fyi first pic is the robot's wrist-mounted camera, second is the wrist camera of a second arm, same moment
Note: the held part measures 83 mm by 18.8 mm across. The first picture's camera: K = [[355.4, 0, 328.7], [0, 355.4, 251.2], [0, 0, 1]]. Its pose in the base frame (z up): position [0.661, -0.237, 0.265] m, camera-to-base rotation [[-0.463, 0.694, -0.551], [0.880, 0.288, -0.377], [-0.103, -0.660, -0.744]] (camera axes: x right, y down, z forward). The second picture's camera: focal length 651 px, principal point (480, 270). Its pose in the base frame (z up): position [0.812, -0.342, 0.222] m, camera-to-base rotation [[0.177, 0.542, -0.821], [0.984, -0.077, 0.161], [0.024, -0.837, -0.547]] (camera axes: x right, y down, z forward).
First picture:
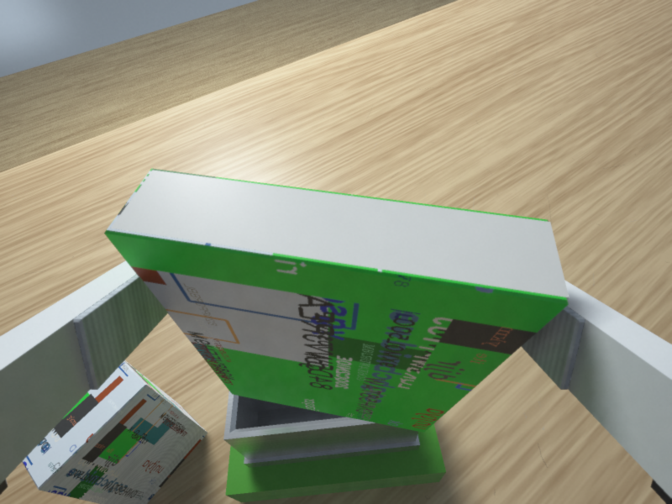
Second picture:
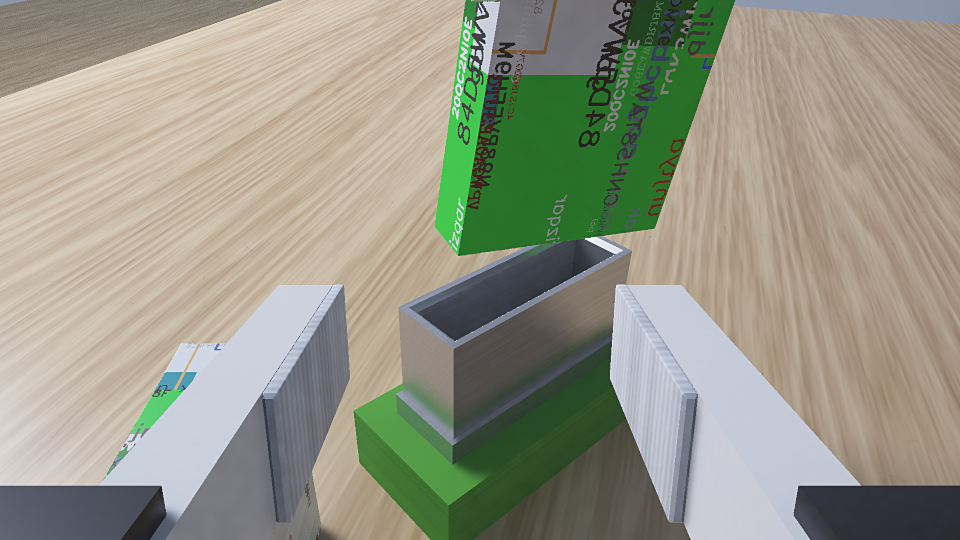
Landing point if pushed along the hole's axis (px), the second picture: (545, 277)
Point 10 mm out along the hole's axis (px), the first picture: (317, 389)
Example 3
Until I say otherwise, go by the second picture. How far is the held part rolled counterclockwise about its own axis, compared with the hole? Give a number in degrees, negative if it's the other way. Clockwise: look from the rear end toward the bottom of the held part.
-15
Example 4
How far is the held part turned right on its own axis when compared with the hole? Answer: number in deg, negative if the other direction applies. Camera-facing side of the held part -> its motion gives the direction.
-15
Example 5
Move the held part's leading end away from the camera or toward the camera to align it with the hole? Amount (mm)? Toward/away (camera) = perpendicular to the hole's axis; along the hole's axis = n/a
Toward, 1.1 mm
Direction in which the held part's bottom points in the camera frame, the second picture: [-0.16, 0.82, 0.54]
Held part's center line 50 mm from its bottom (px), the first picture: (329, 347)
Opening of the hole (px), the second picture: (523, 276)
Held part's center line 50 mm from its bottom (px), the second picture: (584, 92)
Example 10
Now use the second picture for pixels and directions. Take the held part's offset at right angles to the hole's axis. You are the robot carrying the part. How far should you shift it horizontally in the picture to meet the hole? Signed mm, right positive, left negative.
-8.1 mm
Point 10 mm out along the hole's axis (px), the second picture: (525, 254)
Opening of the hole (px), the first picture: (320, 396)
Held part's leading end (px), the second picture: (550, 228)
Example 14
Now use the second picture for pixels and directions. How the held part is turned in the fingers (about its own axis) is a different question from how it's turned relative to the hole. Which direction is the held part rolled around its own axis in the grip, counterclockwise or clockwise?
Clockwise
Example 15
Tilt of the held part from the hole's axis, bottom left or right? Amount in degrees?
Left, 8°
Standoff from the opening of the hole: 20.9 mm
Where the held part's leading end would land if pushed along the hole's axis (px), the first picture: (333, 406)
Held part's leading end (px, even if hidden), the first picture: (329, 390)
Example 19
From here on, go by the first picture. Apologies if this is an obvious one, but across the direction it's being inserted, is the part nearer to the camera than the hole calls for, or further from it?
nearer
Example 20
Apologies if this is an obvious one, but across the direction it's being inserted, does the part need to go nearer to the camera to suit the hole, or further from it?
further
